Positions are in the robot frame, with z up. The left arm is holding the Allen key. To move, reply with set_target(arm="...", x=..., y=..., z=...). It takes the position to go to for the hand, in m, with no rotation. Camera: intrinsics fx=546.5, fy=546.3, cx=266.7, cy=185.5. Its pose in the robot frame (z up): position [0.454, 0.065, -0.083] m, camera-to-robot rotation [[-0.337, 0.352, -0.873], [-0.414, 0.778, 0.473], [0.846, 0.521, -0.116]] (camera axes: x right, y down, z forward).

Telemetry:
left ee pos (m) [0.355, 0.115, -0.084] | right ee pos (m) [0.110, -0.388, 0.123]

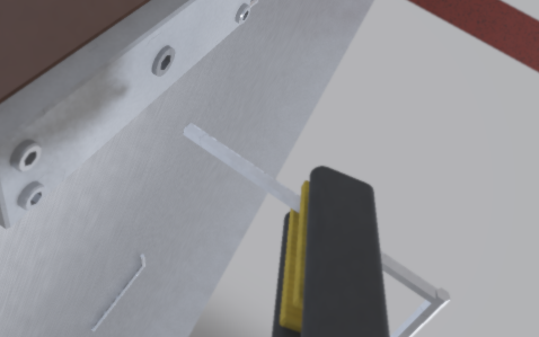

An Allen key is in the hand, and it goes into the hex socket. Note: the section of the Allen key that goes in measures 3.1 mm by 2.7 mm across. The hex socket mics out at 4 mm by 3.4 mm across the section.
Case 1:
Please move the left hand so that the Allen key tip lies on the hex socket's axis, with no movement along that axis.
set_target(arm="left", x=0.347, y=0.108, z=-0.084)
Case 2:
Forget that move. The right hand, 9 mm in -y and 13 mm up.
set_target(arm="right", x=0.110, y=-0.397, z=0.136)
